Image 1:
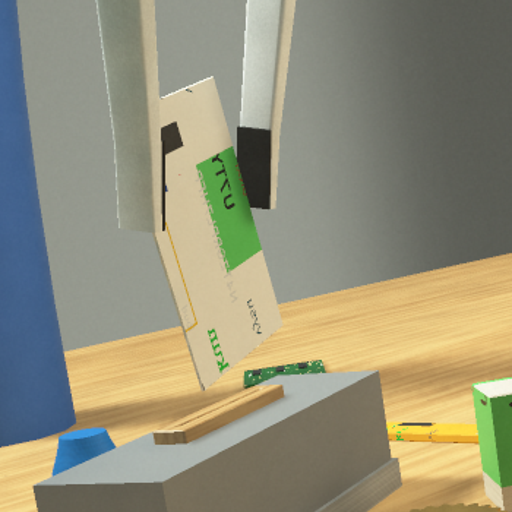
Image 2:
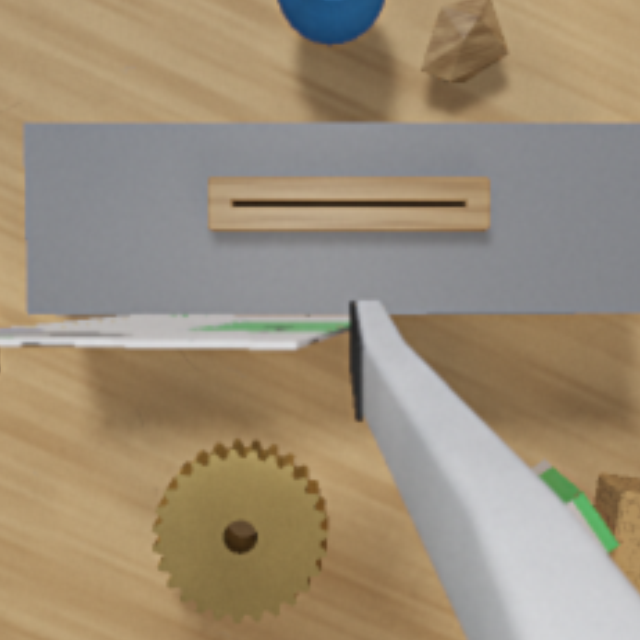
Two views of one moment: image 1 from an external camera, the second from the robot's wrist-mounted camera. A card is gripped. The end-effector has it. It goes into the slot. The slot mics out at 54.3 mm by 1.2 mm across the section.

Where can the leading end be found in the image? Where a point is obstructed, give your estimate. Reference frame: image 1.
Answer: [244, 356]

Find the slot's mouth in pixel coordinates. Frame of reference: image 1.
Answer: [221, 406]

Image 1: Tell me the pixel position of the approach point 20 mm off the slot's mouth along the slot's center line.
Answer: [212, 350]

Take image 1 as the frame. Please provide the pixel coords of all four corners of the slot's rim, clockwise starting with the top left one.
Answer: [177, 425], [258, 389], [260, 389], [181, 425]

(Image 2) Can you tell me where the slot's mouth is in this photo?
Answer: [349, 203]

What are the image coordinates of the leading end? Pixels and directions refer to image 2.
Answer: [256, 317]

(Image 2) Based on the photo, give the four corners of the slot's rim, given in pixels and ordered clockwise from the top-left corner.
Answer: [236, 201], [461, 201], [461, 206], [236, 206]

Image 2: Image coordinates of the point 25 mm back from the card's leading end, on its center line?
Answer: [224, 322]

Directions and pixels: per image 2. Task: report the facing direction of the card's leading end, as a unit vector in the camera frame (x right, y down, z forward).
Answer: [0.17, -0.04, 0.98]

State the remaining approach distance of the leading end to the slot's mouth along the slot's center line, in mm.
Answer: 20.9 mm

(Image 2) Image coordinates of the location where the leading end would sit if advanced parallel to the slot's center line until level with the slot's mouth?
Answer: [261, 312]

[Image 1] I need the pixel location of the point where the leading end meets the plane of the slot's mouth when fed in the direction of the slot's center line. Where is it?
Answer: [255, 418]

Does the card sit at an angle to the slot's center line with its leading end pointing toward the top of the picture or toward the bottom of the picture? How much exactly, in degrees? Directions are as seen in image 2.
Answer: down, 1°

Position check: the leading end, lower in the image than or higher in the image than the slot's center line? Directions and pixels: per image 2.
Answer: lower

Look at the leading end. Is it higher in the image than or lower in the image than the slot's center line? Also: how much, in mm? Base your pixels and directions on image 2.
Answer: lower, 25.3 mm

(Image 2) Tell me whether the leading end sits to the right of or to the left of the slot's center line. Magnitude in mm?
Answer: left, 20.6 mm

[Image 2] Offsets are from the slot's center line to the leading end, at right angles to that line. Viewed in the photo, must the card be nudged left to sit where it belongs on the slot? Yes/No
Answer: No

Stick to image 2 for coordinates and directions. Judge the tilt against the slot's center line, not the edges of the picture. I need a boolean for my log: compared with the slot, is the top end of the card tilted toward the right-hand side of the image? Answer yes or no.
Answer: no
